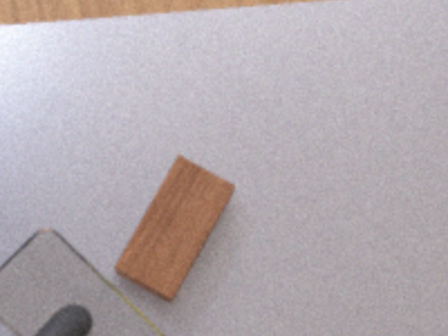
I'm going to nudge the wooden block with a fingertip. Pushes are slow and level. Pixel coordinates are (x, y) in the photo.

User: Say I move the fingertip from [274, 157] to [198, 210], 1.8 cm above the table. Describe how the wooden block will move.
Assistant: It slides along with almost no turn.
